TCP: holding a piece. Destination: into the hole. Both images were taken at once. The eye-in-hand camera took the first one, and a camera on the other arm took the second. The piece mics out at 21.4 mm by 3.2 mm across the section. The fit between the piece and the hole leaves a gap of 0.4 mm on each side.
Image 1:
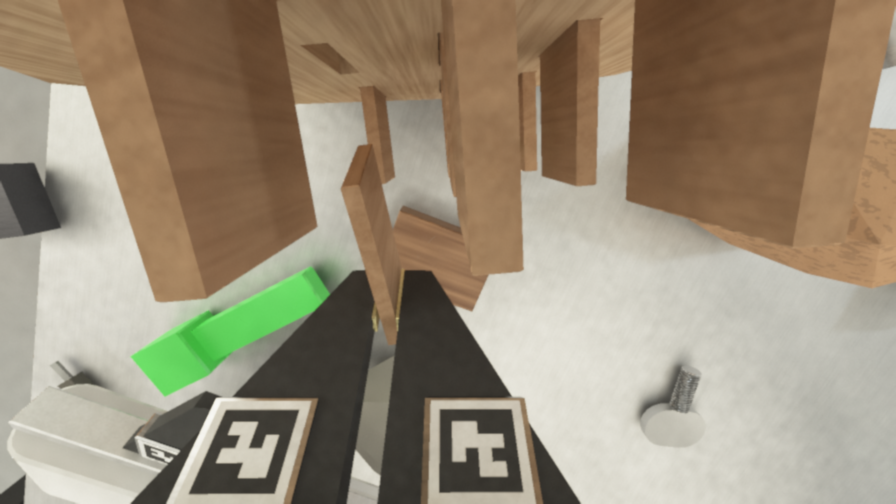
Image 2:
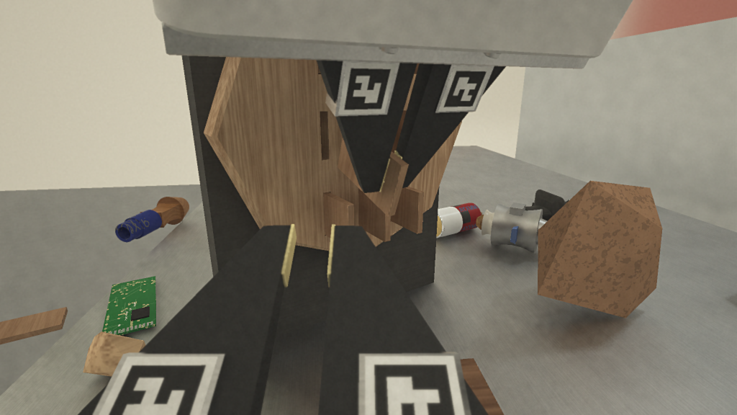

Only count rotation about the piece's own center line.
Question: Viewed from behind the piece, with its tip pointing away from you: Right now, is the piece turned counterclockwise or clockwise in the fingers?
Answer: clockwise

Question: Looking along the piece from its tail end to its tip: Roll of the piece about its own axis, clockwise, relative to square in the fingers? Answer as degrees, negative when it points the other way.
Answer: 3
